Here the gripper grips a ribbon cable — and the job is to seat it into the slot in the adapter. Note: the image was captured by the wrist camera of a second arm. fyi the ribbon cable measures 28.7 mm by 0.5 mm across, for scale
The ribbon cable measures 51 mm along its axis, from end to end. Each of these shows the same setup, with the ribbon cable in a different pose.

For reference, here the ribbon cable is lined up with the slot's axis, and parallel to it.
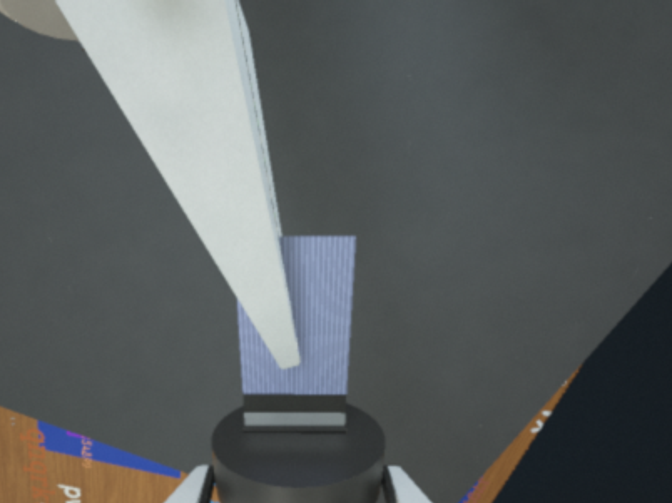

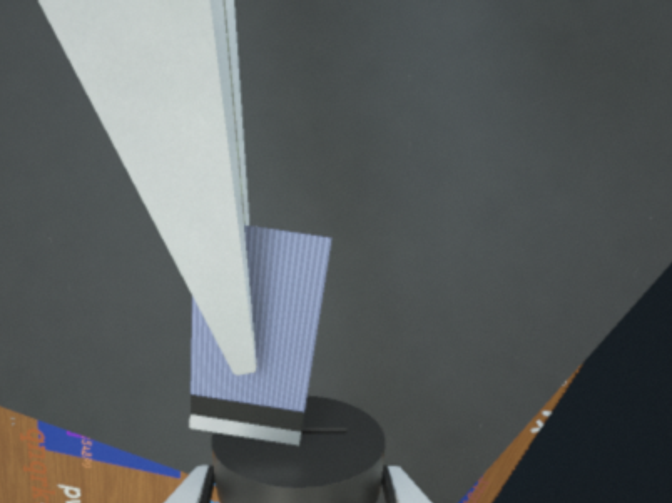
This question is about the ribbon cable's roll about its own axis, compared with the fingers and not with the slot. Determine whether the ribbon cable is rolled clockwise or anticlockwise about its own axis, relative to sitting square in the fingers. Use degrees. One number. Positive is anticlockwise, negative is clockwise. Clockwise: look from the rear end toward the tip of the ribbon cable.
-7
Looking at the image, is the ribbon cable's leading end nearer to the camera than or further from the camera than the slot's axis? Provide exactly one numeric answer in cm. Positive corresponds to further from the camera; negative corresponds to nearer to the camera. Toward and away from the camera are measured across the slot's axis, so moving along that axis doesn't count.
-1.06
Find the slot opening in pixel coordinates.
[294, 431]

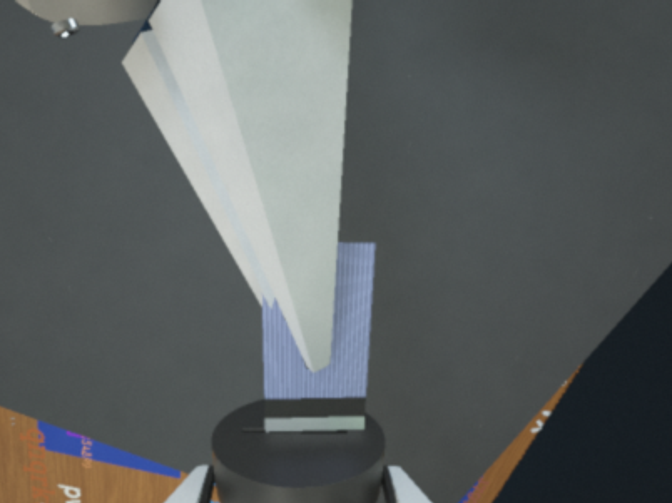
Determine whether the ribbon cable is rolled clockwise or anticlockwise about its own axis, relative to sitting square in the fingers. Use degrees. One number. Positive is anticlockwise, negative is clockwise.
-23
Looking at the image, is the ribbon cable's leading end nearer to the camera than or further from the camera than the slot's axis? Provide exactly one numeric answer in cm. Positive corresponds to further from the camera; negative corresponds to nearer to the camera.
0.01
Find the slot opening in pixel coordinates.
[294, 431]

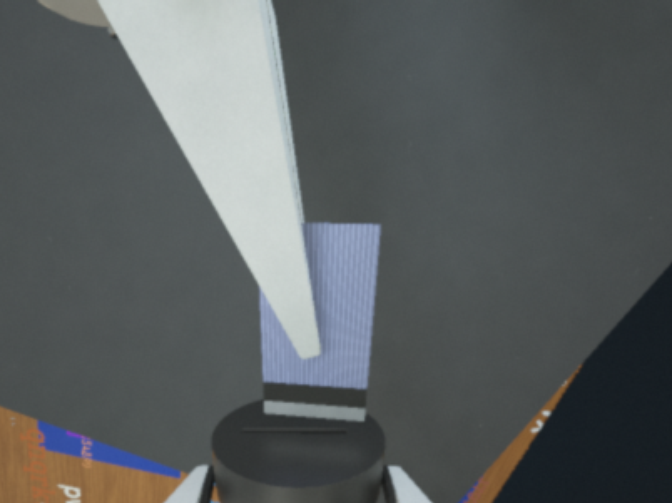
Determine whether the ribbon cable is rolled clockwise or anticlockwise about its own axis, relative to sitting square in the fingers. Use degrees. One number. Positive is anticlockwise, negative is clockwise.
-7
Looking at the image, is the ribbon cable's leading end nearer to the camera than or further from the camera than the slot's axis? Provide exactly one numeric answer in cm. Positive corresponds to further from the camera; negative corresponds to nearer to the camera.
-0.02
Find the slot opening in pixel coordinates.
[294, 431]

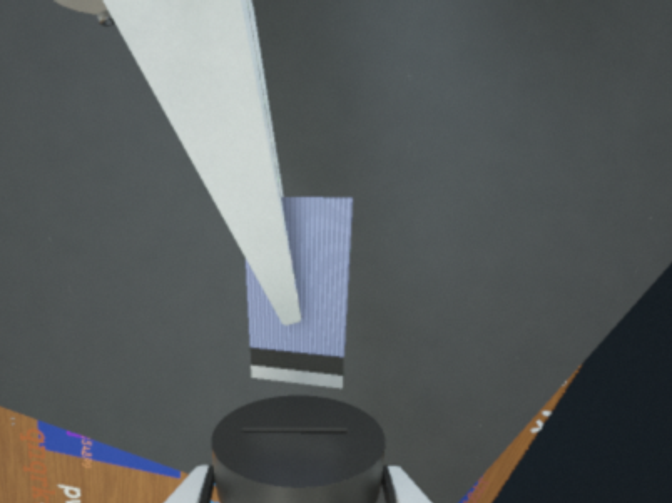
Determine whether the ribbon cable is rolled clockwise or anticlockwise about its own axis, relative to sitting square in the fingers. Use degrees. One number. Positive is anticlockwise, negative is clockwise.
-16
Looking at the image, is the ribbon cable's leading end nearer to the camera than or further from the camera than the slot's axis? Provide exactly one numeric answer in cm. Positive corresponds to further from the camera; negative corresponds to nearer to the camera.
1.21
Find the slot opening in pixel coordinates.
[294, 431]
